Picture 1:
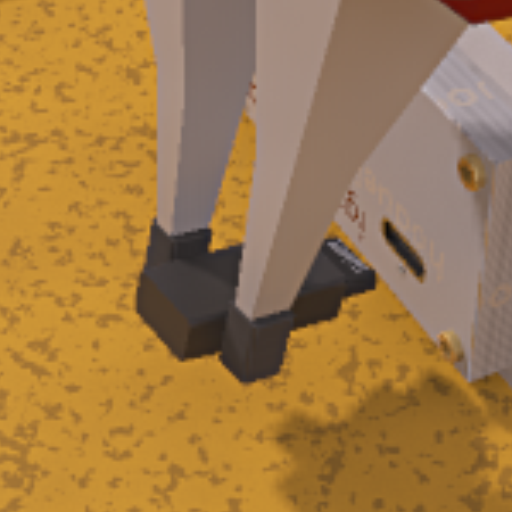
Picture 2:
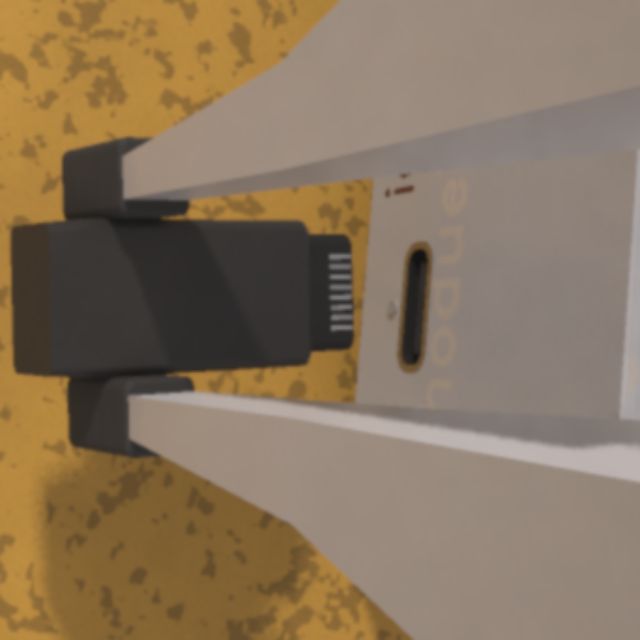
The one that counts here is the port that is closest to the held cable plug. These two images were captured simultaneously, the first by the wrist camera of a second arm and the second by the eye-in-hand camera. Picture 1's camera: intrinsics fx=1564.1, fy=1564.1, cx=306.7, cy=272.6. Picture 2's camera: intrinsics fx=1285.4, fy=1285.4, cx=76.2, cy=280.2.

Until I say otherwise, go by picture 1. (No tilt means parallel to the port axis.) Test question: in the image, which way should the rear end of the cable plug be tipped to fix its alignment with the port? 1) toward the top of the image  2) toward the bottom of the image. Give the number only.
2
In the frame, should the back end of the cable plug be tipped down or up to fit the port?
down
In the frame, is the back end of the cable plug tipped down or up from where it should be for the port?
up
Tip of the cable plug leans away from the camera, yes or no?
Yes
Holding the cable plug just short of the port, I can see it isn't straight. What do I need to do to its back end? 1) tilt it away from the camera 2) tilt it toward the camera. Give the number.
1
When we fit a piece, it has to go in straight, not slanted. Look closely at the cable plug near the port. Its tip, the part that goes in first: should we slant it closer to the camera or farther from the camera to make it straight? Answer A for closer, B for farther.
A
